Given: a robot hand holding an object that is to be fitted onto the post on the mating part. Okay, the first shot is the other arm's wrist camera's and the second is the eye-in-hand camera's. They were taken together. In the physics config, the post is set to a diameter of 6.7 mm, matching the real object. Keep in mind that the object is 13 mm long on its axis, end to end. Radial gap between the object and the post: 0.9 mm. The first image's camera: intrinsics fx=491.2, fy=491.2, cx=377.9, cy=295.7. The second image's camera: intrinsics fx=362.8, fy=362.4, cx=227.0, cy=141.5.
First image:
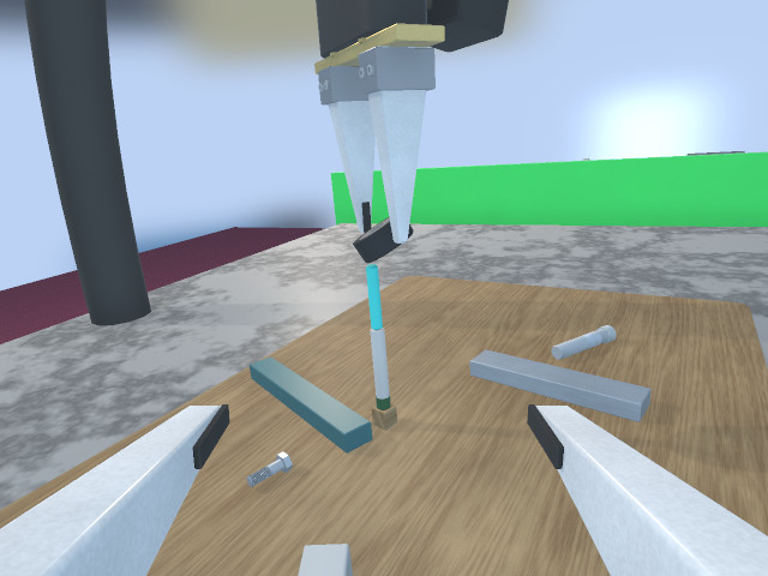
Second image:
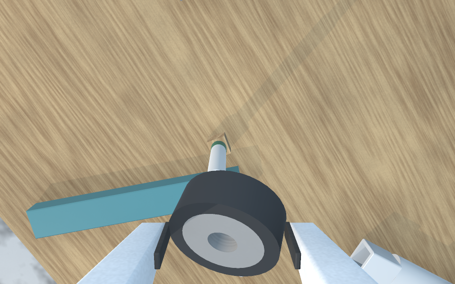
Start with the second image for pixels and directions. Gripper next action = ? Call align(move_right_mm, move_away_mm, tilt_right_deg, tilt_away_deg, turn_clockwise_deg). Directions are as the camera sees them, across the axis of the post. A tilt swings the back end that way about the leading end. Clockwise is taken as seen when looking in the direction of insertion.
align(-6.7, 8.8, 15, -26, 0)
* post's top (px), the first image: [371, 265]
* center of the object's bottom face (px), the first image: [389, 247]
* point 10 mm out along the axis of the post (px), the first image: [370, 247]
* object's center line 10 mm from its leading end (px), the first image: [379, 232]
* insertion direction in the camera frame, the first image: [0.08, 0.95, 0.31]
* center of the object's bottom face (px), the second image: [234, 207]
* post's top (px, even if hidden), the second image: [212, 219]
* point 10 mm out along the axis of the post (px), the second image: [211, 233]
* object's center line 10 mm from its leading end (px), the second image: [225, 234]
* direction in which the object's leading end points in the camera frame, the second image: [0.27, -0.61, 0.74]
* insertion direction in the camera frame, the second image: [0.00, -0.25, 0.97]
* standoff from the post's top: 1.0 cm
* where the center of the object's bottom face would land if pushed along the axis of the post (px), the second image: [233, 194]
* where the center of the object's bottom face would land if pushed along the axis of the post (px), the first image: [391, 264]
